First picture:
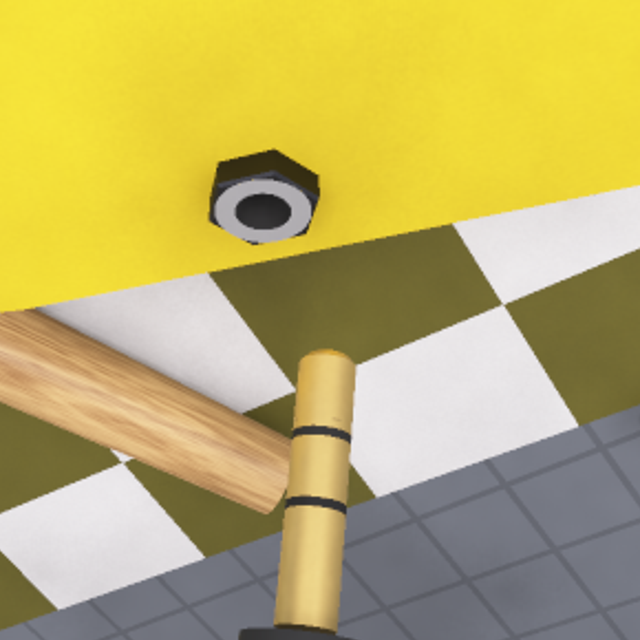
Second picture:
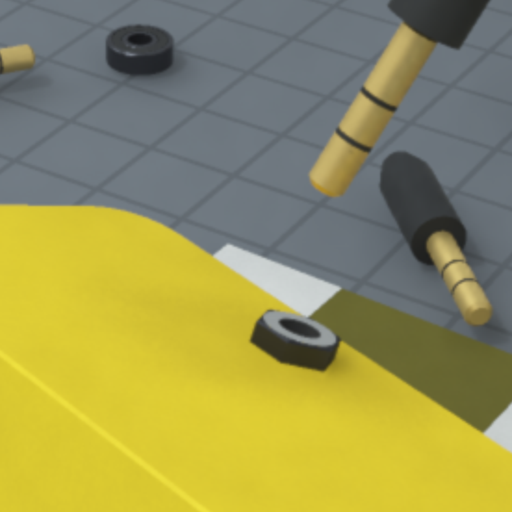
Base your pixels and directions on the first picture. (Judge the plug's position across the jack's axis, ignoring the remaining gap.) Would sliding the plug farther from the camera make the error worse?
Yes
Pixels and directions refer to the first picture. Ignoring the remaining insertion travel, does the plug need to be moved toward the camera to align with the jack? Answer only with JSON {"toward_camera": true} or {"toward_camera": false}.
{"toward_camera": true}
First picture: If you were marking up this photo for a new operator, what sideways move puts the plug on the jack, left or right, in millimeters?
Left, 7.6 mm
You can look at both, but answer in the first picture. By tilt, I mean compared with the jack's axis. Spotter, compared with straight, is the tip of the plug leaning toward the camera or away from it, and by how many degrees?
Toward the camera, 11°
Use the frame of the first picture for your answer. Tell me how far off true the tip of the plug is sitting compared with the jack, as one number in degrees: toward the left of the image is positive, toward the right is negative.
-6°
